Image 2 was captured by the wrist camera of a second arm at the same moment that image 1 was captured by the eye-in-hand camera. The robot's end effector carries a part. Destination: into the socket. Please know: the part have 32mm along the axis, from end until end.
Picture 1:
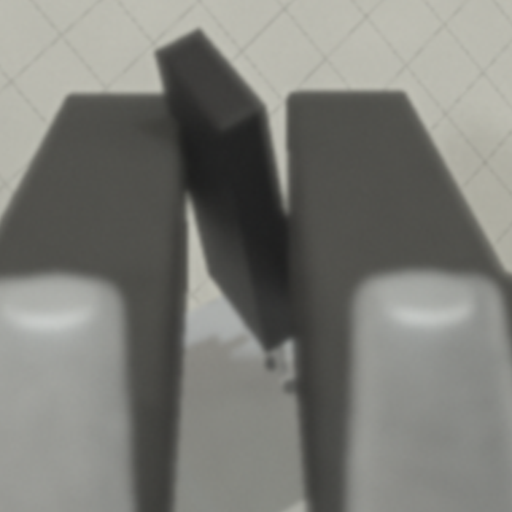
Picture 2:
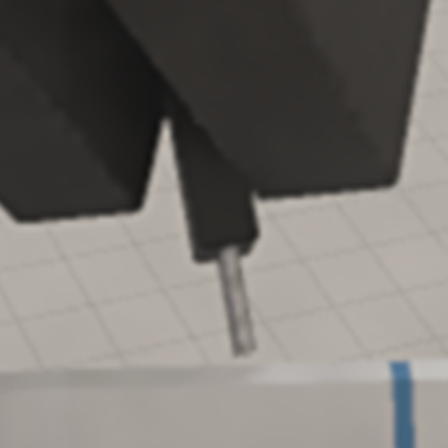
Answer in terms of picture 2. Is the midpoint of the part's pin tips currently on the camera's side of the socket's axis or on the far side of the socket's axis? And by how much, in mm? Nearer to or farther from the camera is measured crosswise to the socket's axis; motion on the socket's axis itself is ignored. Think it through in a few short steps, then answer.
Picture 2: tip at (244, 354), socket at (254, 374)
Picture 1: tip at (266, 347), socket at (290, 385)
Let g be the gap along the axis, d the offset away from picture 2's camera, and s the offset to the right in picture 2
s ≈ -0.5 mm
In picture 2 it looks 1.1 mm out along the axis: 1.0 g - 0.06 d = 1.1
In picture 1 it looks 2.7 mm out along the axis: 0.6 g + 0.7 d + 0.4 s = 2.7
Solving: g = 1.3 mm, d = 3.0 mm
Answer: 3.0 mm to the far side
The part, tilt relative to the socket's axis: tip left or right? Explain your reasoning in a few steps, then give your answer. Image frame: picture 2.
Tip at (244, 354)
10 mm back along its center line: (213, 182)
If it were straight, that would be at (239, 180)
The difference has a component of 26.4 px left
At about 17.51 px/mm, that's 26.4 / 17.51 = 1.5 mm
Its back end leans asin(1.5 / 10) = 9° that way, so its tip points right
Answer: right
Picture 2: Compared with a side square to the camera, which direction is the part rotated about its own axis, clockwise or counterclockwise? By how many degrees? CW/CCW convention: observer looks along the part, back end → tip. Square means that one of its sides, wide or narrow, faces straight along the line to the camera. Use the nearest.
4° counterclockwise
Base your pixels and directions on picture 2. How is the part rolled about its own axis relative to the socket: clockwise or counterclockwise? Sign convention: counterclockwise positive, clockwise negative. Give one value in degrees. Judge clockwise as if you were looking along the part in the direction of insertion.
-2
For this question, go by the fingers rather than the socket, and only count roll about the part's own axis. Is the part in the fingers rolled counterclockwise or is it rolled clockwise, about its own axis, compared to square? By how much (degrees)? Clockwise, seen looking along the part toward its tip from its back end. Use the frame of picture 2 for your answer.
31° counterclockwise
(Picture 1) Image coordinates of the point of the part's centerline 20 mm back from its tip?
(231, 186)
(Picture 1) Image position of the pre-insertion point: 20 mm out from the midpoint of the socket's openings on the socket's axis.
(294, 204)
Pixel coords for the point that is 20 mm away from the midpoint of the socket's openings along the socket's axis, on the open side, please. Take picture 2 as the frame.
(243, 19)
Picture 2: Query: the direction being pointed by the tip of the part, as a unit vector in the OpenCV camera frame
[0.18, 0.98, -0.09]
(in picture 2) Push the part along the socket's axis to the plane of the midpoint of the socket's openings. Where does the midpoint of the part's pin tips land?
(245, 377)
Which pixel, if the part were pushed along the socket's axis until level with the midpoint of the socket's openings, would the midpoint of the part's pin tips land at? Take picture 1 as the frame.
(266, 358)
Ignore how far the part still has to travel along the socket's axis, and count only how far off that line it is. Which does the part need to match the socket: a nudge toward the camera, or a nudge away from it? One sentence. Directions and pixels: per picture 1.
It needs a nudge toward the camera.
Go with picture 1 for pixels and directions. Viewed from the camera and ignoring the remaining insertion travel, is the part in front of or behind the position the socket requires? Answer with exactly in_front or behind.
behind
